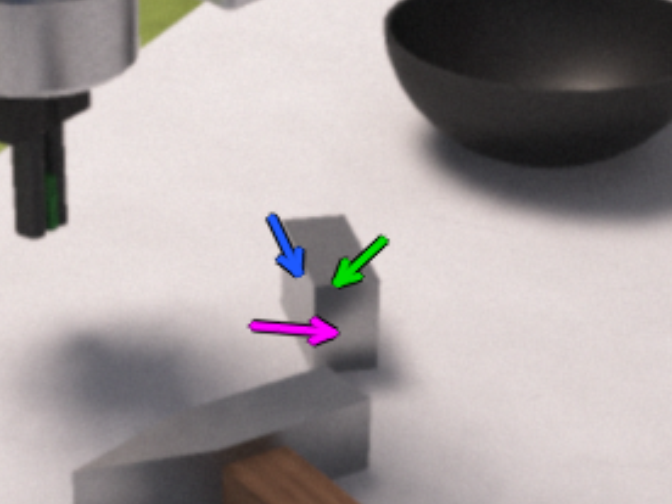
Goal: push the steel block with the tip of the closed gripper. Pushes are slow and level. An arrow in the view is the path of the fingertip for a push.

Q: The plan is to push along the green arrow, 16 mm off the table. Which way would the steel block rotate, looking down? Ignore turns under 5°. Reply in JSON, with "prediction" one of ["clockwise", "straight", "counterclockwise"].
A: {"prediction": "counterclockwise"}
